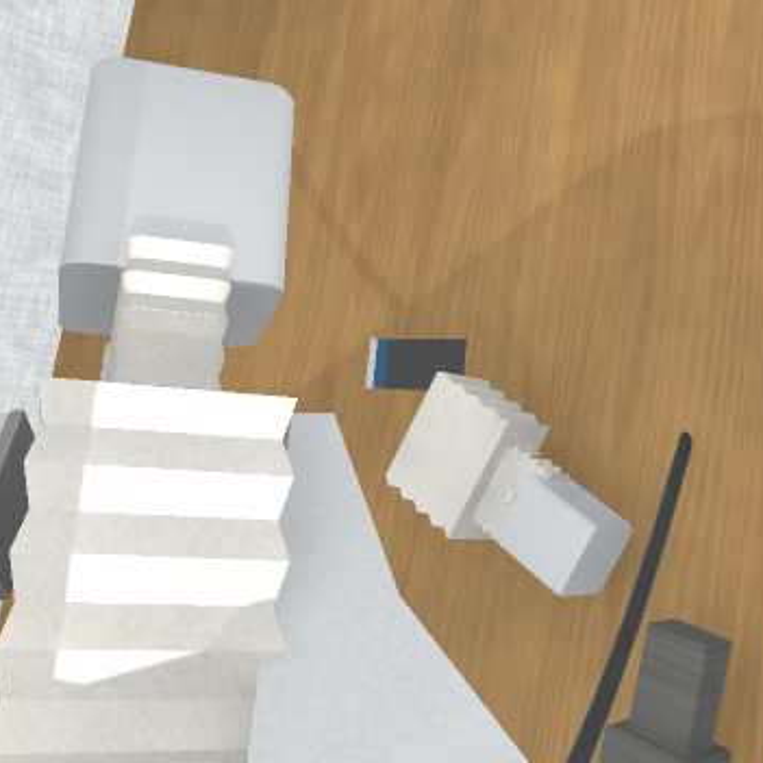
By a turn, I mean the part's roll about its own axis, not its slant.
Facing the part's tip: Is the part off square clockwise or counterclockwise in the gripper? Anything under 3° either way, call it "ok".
Counterclockwise

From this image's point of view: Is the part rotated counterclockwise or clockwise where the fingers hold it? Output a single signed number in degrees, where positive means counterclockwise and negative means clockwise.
-18

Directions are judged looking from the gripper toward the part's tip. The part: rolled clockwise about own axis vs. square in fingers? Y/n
Yes
